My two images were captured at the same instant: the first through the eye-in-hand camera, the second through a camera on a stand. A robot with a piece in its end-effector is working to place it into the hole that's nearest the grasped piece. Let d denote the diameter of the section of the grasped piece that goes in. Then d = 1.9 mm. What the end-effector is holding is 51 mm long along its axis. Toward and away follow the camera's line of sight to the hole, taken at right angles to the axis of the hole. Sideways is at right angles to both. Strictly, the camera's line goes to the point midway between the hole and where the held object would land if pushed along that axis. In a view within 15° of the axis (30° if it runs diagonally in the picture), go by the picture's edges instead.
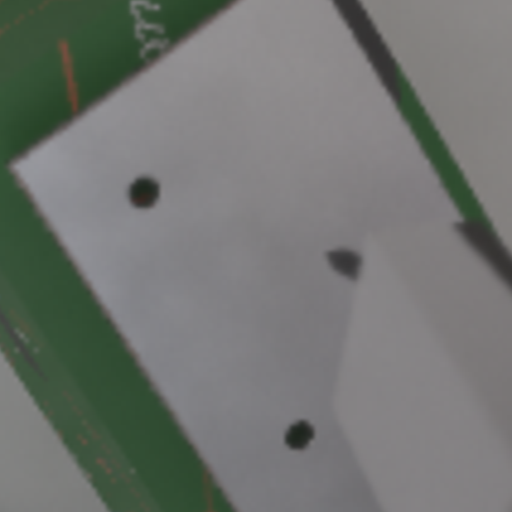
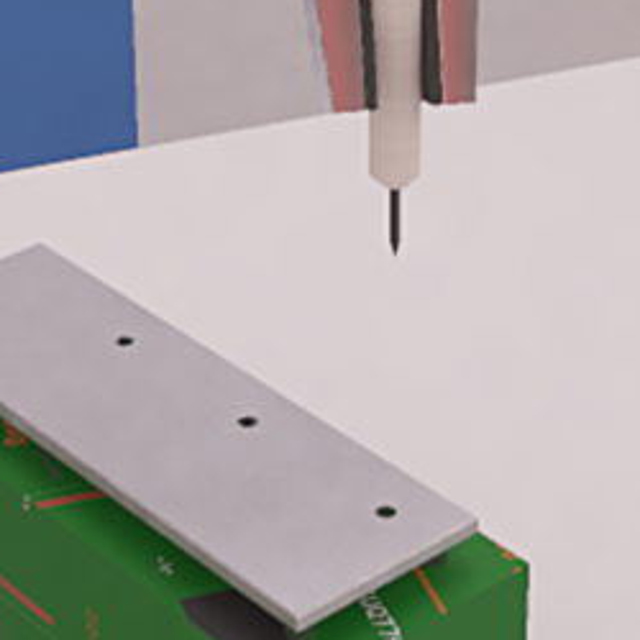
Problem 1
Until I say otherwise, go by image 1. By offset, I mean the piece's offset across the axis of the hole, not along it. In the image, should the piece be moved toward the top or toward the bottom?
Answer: Bottom
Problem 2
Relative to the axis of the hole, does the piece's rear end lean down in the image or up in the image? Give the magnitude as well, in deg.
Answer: Can't tell exactly from this view: probably between 5° up and 24° down. I'd look again from closer, or from another side.
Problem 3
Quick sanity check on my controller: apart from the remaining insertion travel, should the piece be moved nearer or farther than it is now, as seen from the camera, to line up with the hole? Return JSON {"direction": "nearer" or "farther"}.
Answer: {"direction": "farther"}
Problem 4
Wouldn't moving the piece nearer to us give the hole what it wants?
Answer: No
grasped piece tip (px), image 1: x=326, y=254
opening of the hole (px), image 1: x=144, y=192
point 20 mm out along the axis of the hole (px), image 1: x=206, y=218
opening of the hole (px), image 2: x=385, y=511
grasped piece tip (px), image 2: x=394, y=256
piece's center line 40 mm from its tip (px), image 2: x=394, y=23
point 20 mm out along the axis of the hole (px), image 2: x=387, y=410
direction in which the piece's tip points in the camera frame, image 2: [0.03, 0.92, 0.39]
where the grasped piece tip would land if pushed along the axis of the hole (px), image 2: x=391, y=515
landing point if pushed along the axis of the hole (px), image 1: x=138, y=181
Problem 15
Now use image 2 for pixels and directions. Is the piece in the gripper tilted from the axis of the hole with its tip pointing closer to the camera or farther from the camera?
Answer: closer
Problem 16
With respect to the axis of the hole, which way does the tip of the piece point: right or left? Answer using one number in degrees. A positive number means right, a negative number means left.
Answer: 1
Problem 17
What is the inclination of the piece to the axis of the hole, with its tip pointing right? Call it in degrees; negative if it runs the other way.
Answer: 1
